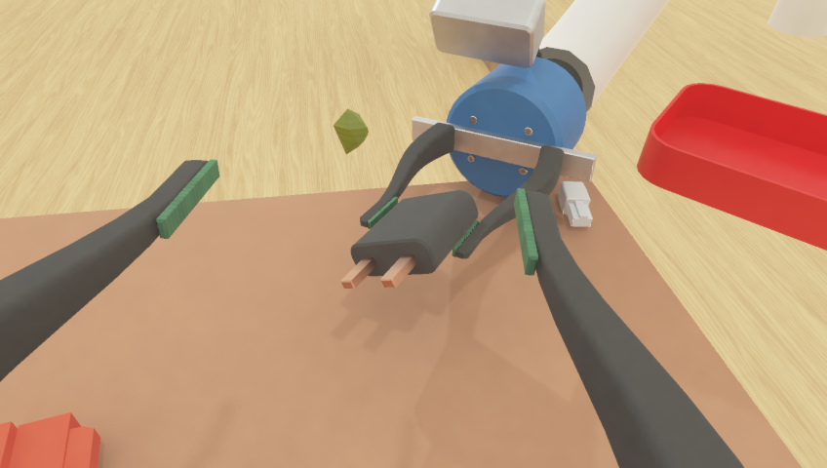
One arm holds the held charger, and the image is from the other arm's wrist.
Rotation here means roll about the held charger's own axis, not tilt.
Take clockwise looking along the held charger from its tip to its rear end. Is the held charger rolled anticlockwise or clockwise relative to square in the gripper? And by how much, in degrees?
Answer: 24 deg anticlockwise

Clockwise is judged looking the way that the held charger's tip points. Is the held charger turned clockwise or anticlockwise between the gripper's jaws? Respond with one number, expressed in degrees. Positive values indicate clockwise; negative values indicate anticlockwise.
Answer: 24

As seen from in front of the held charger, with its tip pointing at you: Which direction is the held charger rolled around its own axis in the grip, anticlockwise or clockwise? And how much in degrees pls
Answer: 24 deg anticlockwise

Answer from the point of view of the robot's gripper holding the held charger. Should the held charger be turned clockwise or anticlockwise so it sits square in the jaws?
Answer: Anticlockwise
